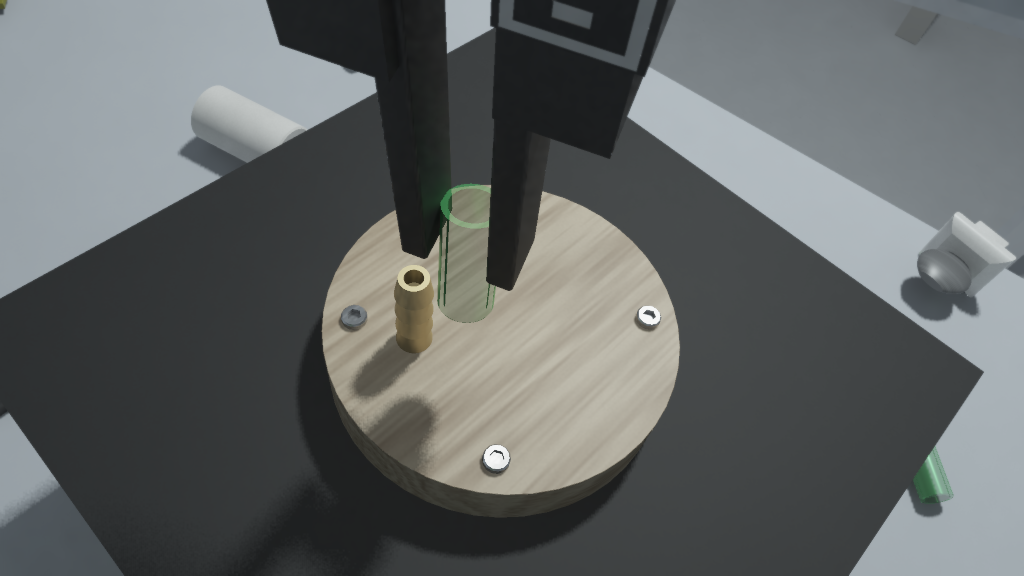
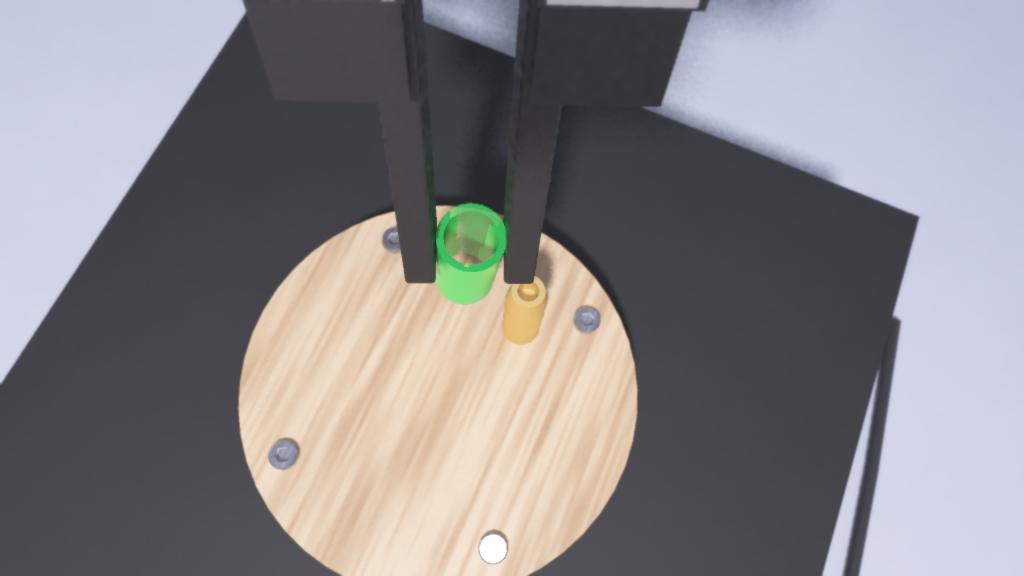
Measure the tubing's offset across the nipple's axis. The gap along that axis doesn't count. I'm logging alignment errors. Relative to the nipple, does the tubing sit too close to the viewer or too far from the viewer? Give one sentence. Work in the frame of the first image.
It sits too close to the viewer.
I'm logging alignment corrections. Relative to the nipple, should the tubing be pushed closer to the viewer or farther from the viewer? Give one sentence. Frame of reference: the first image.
It should be pushed farther from the viewer.
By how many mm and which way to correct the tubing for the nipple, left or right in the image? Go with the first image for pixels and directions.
11.1 mm left
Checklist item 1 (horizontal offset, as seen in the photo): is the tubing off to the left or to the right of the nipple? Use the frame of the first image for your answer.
Right
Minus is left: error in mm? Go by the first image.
11.1 mm
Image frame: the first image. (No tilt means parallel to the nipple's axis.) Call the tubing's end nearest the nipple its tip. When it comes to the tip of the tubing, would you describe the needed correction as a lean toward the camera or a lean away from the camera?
Away
